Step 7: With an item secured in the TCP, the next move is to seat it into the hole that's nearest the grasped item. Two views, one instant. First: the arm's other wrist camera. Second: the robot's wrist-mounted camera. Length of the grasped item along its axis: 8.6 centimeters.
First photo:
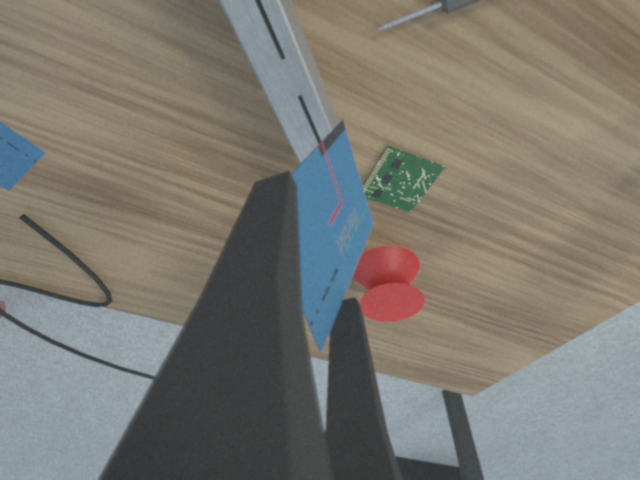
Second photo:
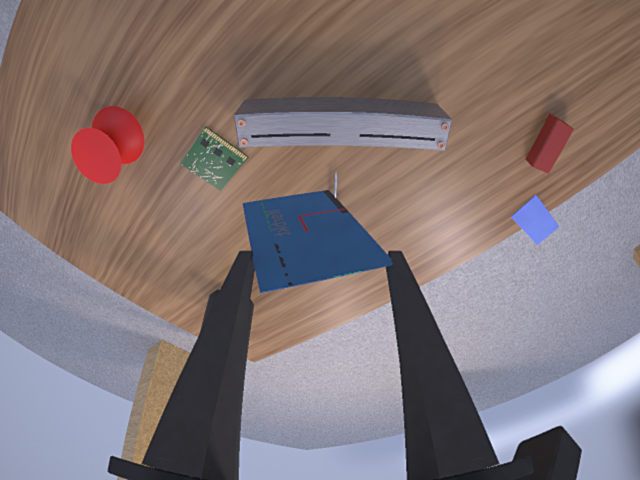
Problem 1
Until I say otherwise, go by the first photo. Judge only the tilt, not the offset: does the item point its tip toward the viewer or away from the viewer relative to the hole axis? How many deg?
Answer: 13° away
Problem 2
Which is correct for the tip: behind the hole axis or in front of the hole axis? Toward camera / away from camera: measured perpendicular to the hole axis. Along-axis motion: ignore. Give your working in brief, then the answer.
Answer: The first photo: tip at [358, 175], hole at [318, 139]
The second photo: tip at [286, 196], hole at [290, 135]
Let g be the gap along the axis, d the offset away from the first photo's camera, and s the offset to the right in the first photo
s ≈ 19.5 mm
In the first photo it looks 16.9 mm out along the axis: 0.51 g + 0.86 d - 0.07 s = 16.9
In the second photo it looks 4.6 mm across the axis (right is positive): -1.0 d - 0.05 s = 4.6
Solving: g = 45.2 mm, d = -5.6 mm
Final answer: in front
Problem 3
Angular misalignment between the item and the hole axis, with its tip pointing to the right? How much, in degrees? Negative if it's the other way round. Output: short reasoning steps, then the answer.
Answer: Tip at [358, 175]
50 mm back along its center line: [327, 227]
If it were straight, that would be at [368, 251]
The difference has a component of 39.4 px to the left
At about 2.64 px/mm, that's 39.4 / 2.64 = 14.9 mm
Its back end leans asin(14.9 / 50) = 17° that way, so its tip points to the right
Final answer: 17
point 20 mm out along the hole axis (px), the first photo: [318, 158]
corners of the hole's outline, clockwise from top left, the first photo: [297, 96], [301, 94], [336, 175], [332, 176]
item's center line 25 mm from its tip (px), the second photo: [295, 212]
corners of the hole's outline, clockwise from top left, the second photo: [250, 135], [330, 133], [330, 136], [251, 138]
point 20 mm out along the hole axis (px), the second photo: [287, 147]
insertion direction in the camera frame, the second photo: [0.00, -0.70, 0.72]
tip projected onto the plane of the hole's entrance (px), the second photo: [291, 160]
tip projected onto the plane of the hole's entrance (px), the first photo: [352, 127]
